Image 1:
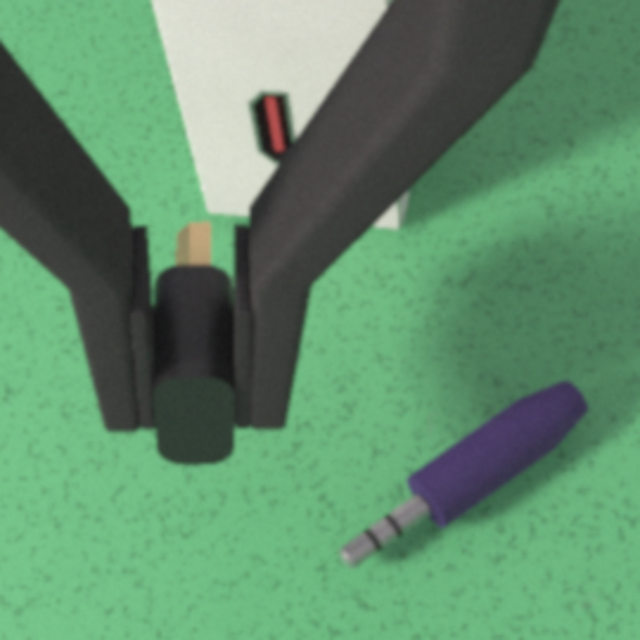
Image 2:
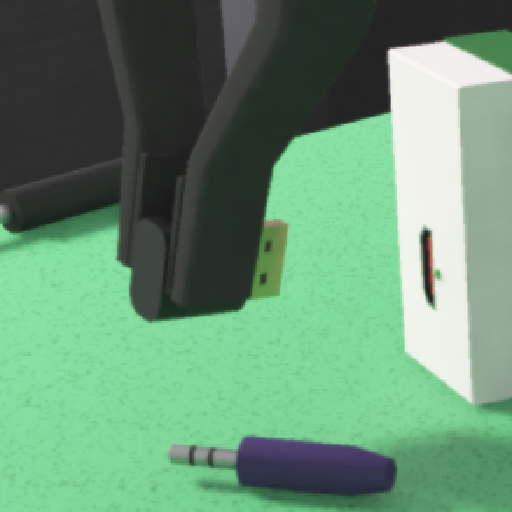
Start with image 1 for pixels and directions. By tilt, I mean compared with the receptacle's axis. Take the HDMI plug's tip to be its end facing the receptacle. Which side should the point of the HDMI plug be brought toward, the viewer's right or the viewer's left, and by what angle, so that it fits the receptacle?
The viewer's right, 12°
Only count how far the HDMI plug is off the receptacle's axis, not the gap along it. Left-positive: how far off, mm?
6.0 mm
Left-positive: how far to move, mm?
-6.0 mm
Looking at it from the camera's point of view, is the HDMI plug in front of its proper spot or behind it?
front
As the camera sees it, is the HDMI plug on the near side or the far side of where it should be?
the near side
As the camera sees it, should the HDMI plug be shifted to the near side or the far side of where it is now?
the far side
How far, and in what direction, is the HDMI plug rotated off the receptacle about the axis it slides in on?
8 degrees clockwise
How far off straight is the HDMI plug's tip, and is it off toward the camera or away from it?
12°, away from the camera
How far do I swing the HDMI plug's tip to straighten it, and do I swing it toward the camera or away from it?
12°, toward the camera
